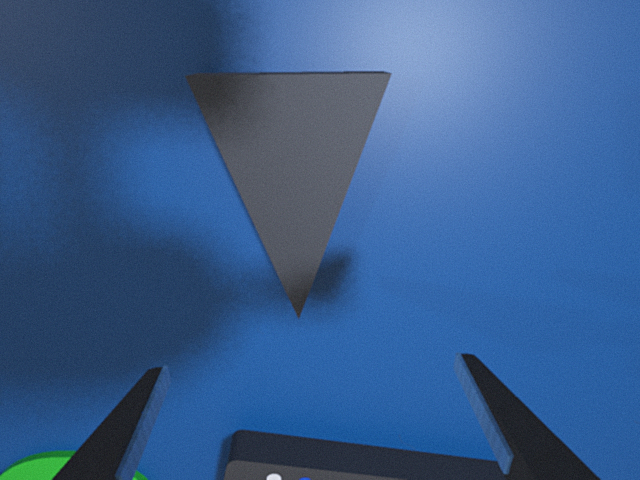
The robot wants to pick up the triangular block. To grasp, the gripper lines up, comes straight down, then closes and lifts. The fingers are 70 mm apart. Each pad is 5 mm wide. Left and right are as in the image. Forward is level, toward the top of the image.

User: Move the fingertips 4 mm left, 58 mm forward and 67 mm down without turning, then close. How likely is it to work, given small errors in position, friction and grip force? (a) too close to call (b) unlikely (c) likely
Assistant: c
